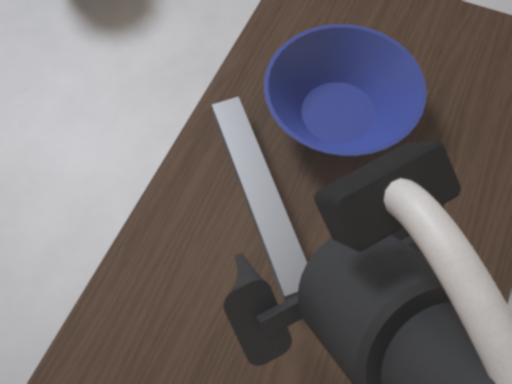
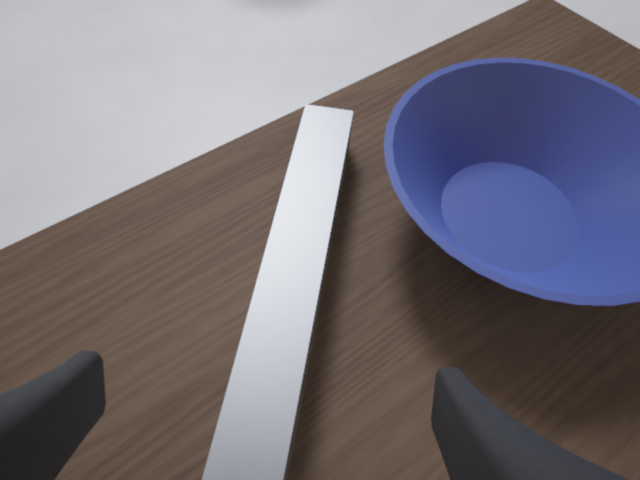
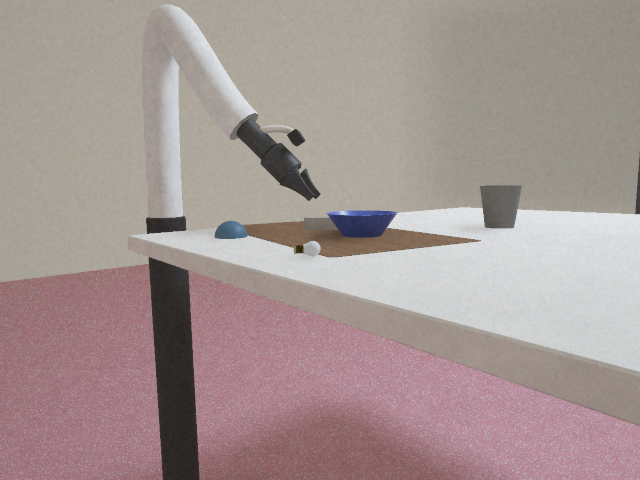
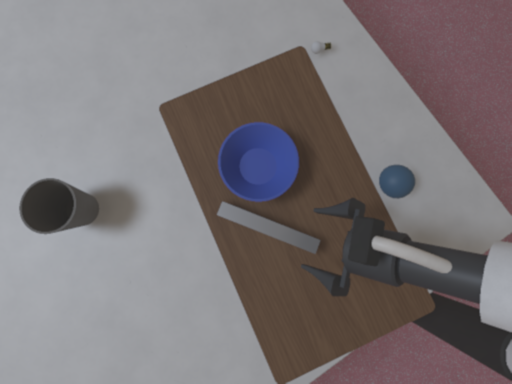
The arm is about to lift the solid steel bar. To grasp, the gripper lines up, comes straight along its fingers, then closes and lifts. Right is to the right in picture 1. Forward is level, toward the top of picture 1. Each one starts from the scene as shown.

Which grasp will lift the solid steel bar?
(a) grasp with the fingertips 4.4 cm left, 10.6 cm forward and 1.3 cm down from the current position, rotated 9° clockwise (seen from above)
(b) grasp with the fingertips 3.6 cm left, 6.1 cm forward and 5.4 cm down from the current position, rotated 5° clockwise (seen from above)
(b)
